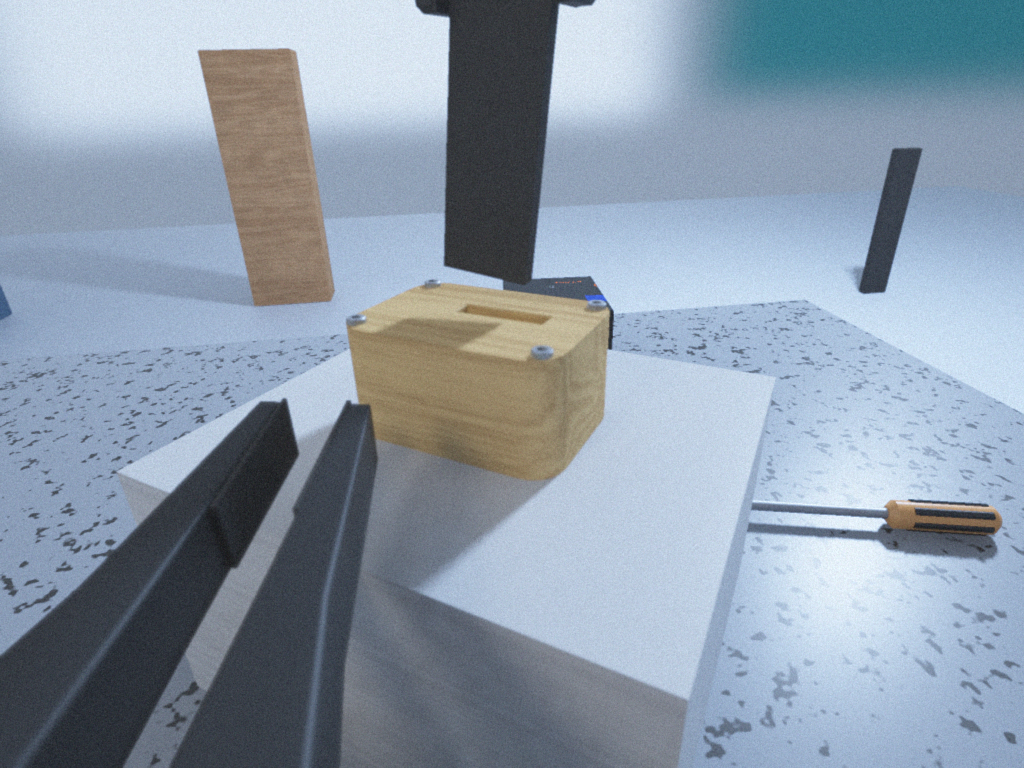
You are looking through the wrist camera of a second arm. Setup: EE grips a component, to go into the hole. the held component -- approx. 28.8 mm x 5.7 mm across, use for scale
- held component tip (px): (487, 273)
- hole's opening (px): (502, 313)
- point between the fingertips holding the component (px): (506, 10)
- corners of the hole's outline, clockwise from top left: (454, 310), (466, 304), (551, 316), (541, 324)
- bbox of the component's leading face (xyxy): [443, 261, 531, 285]
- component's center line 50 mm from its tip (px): (497, 101)
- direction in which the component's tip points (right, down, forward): [-0.08, 0.86, 0.50]
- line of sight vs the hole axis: 71°
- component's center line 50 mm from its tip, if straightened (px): (479, 100)
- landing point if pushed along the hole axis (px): (488, 307)

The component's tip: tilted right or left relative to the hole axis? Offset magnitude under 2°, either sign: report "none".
left

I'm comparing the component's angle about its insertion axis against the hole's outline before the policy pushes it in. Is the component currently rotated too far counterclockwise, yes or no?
Yes.

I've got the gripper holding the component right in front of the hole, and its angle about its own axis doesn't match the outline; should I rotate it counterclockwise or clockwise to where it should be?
Rotate it 3° clockwise.

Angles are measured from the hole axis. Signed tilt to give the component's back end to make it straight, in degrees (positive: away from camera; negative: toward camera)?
+4°

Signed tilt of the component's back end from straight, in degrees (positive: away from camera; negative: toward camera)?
-4°

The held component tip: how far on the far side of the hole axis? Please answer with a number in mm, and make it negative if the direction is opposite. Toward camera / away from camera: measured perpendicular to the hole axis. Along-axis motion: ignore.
6

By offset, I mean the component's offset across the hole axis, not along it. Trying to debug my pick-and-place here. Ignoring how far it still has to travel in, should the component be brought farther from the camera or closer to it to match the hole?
Closer
